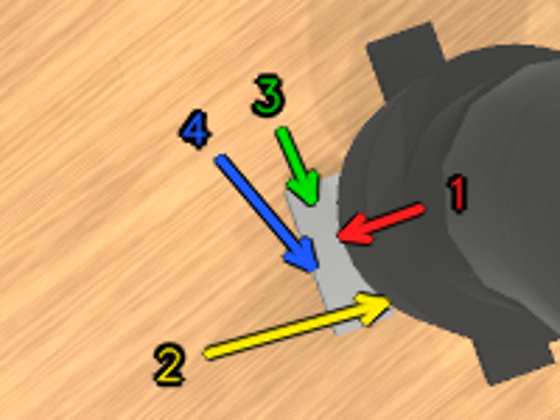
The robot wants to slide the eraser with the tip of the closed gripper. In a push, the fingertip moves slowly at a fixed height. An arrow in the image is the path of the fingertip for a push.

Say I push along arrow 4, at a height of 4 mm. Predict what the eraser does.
It slides along with almost no turn.
